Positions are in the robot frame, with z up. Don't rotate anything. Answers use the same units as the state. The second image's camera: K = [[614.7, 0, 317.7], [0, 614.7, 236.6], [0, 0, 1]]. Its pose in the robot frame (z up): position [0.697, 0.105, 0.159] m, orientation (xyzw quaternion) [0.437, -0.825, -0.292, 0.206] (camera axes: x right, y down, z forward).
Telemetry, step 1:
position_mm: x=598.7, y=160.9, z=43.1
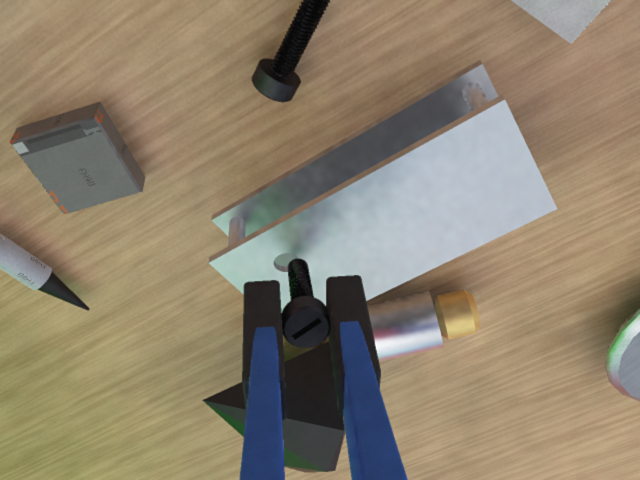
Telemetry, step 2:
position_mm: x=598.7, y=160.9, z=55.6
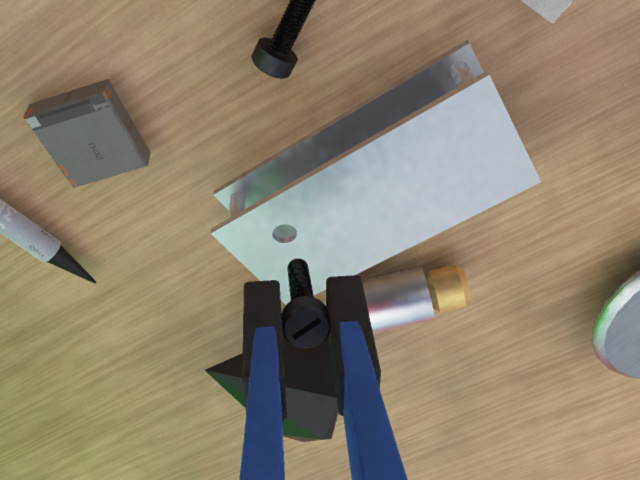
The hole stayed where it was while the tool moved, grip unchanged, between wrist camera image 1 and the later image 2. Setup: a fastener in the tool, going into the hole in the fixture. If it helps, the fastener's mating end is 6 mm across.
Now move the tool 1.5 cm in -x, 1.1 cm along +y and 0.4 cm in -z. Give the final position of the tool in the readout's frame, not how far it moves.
x=583.7, y=171.9, z=51.6
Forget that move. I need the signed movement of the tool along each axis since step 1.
x=0.0, y=0.0, z=12.5
